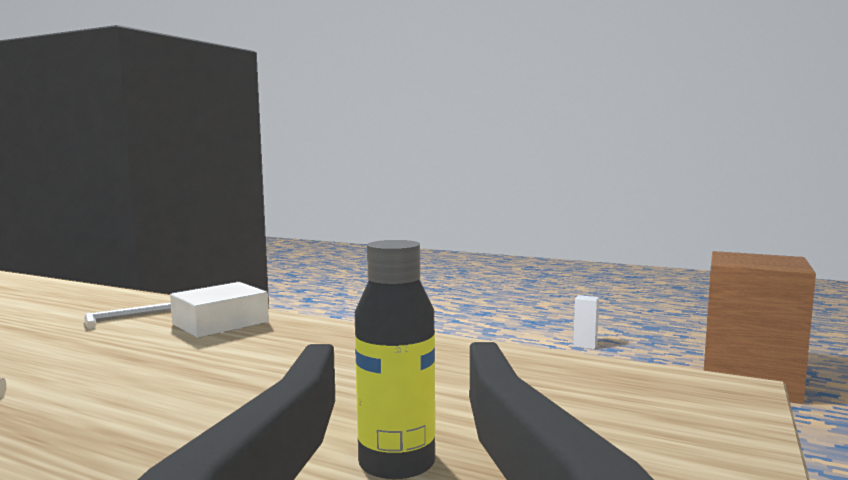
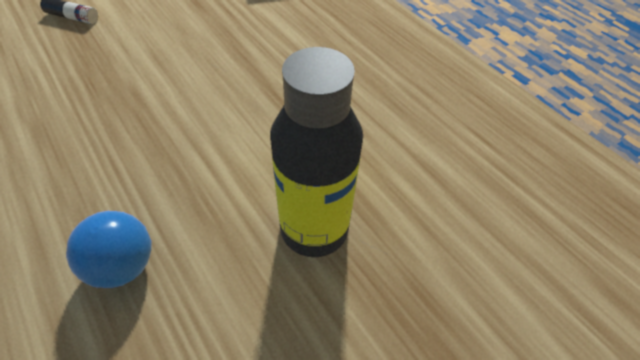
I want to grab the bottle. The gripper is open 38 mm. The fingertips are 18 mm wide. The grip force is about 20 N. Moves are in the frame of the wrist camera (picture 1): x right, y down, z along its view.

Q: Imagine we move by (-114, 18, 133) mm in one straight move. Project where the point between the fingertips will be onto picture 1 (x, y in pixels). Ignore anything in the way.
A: (184, 352)

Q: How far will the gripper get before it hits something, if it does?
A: All the way

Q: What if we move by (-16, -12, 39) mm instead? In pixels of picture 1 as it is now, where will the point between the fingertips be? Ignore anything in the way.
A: (360, 314)

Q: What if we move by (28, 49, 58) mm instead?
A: (481, 470)

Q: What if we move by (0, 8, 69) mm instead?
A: (408, 354)

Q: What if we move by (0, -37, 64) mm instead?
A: (408, 242)
